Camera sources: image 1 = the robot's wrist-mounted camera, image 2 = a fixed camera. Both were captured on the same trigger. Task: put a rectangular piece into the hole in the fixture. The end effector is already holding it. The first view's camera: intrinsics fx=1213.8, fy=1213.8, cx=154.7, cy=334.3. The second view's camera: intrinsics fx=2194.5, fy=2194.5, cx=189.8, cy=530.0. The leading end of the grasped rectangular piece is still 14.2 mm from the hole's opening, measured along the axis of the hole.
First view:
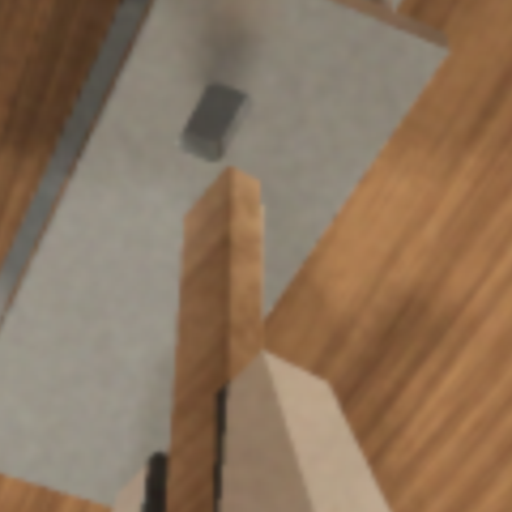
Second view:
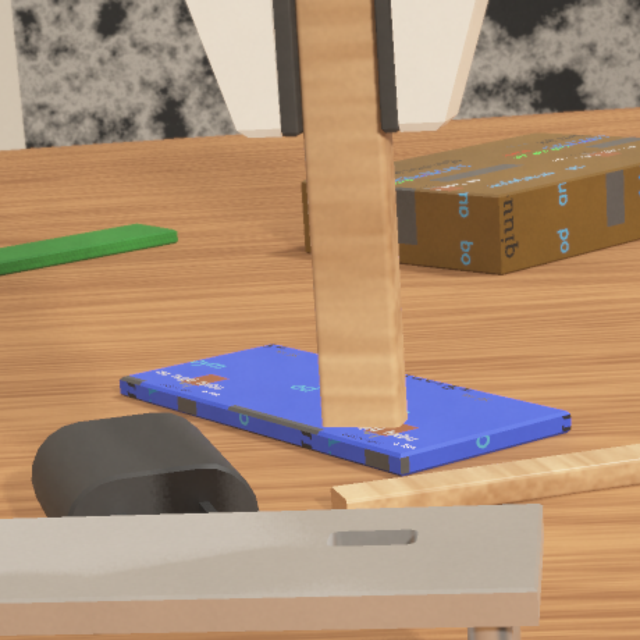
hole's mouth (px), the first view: [214, 123]
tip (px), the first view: [221, 202]
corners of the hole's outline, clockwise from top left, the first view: [210, 79], [257, 97], [218, 165], [173, 147]
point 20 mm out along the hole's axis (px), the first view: [210, 233]
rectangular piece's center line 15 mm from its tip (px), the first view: [219, 295]
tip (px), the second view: [364, 422]
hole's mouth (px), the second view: [372, 537]
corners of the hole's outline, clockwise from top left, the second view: [330, 531], [419, 529], [415, 544], [325, 546]
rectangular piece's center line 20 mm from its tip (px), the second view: [354, 248]
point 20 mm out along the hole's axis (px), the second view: [362, 370]
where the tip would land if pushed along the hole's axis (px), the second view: [371, 540]
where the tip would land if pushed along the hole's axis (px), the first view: [224, 126]
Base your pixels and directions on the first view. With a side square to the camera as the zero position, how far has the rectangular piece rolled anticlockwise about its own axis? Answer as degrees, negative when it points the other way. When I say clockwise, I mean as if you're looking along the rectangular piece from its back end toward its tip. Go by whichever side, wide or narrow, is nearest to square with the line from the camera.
-33
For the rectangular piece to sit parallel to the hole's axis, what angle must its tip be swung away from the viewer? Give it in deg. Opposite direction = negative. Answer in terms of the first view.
0
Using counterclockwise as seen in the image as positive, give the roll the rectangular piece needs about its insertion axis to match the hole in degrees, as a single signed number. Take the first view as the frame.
9
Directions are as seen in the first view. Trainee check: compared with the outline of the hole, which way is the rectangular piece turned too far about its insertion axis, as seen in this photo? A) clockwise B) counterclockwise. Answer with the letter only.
A
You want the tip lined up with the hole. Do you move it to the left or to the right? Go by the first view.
left
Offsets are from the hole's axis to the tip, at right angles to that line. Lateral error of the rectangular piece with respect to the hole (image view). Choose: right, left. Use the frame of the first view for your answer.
Right
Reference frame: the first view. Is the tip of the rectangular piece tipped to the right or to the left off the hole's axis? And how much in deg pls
0 deg
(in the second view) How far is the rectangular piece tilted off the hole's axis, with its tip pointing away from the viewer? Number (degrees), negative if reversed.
0
